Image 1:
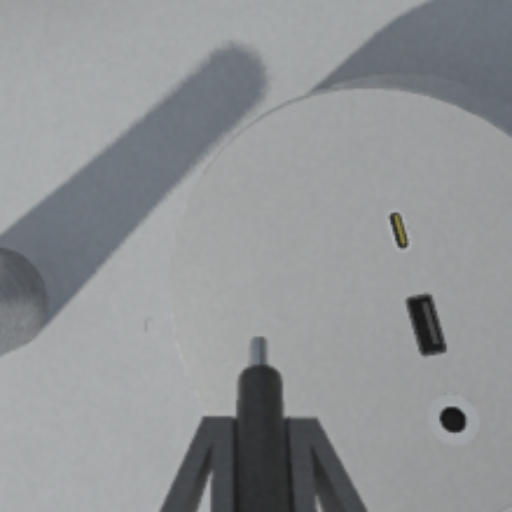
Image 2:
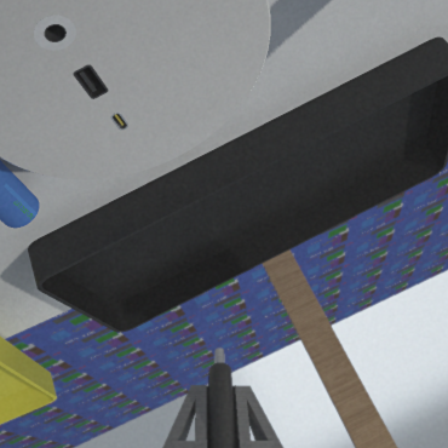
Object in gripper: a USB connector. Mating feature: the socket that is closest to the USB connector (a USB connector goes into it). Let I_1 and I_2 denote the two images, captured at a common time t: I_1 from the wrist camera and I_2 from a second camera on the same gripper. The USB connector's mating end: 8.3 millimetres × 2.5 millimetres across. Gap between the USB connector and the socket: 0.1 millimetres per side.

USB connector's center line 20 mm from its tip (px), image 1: (261, 475)
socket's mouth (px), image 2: (119, 121)
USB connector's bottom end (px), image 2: (219, 358)
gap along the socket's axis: 90.9 mm
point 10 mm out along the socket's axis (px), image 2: (128, 141)
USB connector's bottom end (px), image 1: (257, 355)

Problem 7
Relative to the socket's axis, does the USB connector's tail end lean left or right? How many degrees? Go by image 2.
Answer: left, 16°

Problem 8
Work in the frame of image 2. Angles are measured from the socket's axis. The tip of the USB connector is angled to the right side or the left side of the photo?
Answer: It is angled to the right side.

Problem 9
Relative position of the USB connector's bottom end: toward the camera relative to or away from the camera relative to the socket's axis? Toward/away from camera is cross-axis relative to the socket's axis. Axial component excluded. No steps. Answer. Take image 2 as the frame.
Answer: away
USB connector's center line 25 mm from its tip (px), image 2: (221, 438)

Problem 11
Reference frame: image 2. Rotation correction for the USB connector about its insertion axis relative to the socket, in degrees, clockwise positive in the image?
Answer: -24
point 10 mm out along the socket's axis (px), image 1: (389, 240)

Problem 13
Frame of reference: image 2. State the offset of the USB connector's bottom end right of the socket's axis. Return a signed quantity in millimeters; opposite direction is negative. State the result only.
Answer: 0.3

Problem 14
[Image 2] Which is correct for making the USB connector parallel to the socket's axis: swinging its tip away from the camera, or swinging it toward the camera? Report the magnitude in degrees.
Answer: toward, 30°
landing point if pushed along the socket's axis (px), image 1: (396, 220)
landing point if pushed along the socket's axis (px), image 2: (122, 125)
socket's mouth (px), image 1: (399, 230)

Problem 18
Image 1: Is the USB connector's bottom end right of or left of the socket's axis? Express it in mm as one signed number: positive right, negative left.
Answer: -0.6

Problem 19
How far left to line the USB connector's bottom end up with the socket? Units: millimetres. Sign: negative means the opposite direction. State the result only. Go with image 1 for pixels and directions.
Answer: -0.6

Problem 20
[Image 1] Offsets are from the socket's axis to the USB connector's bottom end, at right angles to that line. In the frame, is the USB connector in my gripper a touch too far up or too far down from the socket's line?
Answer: up
